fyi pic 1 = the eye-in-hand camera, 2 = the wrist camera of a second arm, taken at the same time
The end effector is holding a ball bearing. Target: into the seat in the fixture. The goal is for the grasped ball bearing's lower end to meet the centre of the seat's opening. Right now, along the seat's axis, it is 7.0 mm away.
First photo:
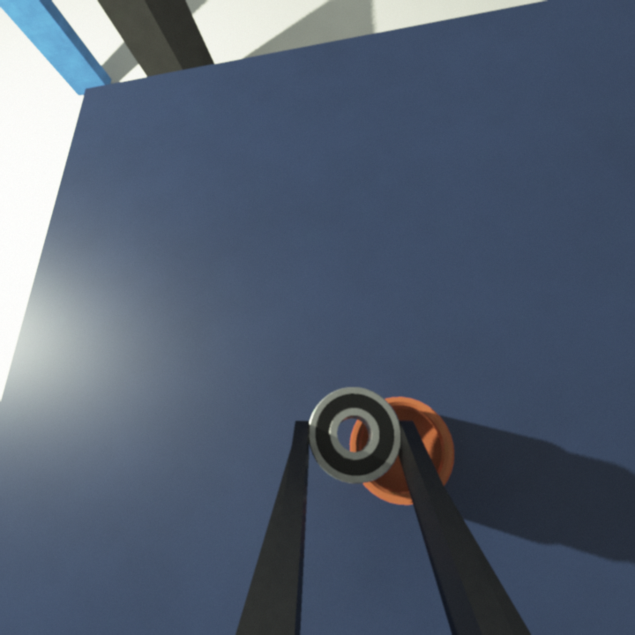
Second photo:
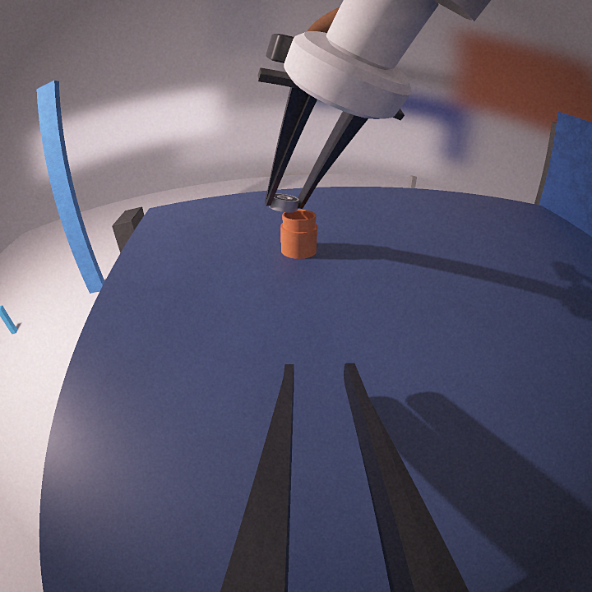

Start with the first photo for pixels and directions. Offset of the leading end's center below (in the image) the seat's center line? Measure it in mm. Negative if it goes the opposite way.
-3.7

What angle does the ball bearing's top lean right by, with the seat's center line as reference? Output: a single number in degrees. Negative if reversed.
10

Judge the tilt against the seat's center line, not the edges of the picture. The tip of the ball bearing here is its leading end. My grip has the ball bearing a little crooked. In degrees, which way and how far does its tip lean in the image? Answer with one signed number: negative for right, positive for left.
10°

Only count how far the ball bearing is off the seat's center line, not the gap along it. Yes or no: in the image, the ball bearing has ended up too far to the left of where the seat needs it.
Yes

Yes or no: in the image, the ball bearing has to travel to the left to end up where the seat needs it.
No
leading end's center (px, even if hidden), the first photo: (352, 435)
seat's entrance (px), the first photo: (401, 447)
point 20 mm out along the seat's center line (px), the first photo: (401, 445)
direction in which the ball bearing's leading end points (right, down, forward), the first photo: [0.01, 0.34, 0.94]
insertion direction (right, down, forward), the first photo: [0.19, 0.33, 0.92]
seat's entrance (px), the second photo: (299, 214)
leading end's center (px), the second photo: (283, 207)
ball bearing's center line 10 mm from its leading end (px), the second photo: (284, 197)
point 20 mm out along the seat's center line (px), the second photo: (299, 194)
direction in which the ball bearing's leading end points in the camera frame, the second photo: [-0.18, 0.81, 0.56]
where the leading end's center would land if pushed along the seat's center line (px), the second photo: (283, 214)
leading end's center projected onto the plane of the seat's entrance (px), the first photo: (354, 436)
